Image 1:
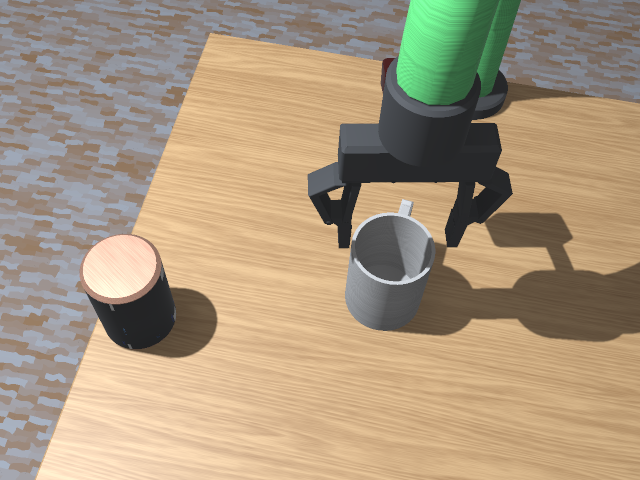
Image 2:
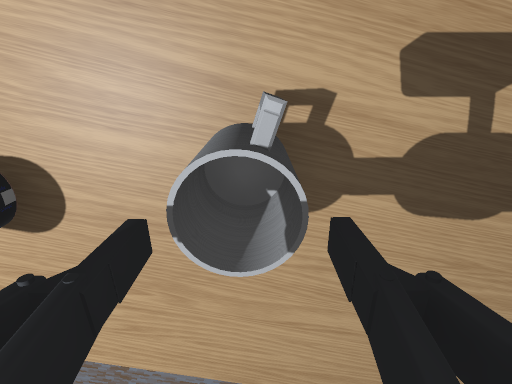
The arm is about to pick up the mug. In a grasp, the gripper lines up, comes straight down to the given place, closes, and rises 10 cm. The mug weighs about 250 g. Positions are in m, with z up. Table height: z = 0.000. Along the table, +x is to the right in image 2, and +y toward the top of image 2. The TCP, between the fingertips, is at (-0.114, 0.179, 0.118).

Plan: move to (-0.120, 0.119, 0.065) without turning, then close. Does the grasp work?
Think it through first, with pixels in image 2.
Open fingertips: (178, 267) and (295, 266)
Their height above the table: 0.065 m
Way in: clear.
Between the pads: nothing. They close 0.011 m to the side of it.
Answer: No.

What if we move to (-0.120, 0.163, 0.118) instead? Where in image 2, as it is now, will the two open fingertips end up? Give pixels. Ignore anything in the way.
(142, 263) and (313, 261)

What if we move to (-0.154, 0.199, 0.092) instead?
(90, 181) and (249, 180)

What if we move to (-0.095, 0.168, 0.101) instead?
(195, 238) and (351, 237)

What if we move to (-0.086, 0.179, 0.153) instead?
(186, 284) and (423, 282)

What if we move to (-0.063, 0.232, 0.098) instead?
(249, 125) and (430, 123)

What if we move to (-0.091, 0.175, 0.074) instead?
(209, 206) and (346, 205)

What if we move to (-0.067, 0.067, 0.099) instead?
(245, 355) and (370, 355)

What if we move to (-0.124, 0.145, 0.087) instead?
(158, 257) and (295, 255)
